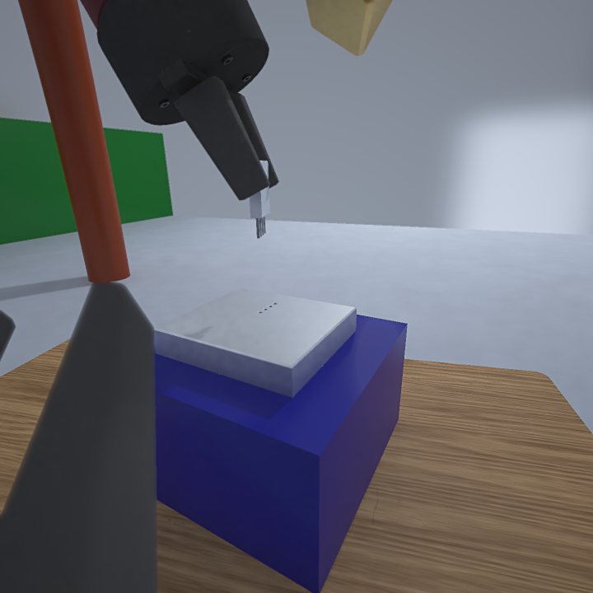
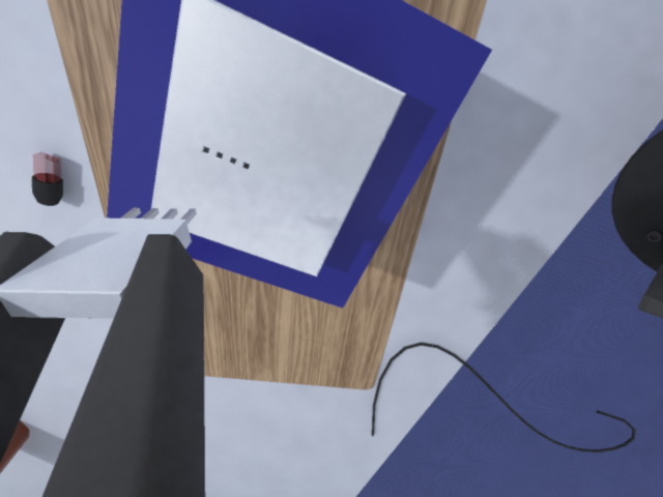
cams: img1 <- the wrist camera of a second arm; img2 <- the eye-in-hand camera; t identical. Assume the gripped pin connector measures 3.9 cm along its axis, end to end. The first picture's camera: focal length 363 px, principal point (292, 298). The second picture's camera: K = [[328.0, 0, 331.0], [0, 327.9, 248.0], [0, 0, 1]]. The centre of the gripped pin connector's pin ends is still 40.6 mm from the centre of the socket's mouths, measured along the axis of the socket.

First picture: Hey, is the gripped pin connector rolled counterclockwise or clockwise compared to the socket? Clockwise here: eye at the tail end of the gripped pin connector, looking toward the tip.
counterclockwise

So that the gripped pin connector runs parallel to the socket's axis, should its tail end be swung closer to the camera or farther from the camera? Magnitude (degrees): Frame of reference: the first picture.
0°

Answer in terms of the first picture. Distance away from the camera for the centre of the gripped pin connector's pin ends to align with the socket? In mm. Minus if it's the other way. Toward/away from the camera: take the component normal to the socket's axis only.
-5.8

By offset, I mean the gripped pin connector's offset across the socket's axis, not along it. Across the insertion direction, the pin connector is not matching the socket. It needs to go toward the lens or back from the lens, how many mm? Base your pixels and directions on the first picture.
Toward the lens, 5.8 mm.
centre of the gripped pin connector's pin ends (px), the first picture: (261, 235)
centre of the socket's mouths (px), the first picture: (268, 307)
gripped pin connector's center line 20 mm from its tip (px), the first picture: (259, 198)
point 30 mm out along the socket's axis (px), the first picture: (265, 256)
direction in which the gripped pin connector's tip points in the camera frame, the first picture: [0.02, 0.94, 0.34]
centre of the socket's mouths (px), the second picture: (226, 158)
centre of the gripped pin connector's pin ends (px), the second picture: (165, 210)
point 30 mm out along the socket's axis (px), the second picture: (196, 187)
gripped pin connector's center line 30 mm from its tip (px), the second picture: (95, 275)
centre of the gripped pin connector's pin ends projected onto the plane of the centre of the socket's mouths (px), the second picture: (213, 165)
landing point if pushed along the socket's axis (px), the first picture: (264, 304)

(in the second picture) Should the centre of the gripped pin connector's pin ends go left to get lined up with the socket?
no

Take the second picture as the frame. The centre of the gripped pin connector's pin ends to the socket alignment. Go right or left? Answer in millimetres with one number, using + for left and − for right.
-5.3

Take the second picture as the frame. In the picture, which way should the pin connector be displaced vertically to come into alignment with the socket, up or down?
Up

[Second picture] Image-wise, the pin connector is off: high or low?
Low
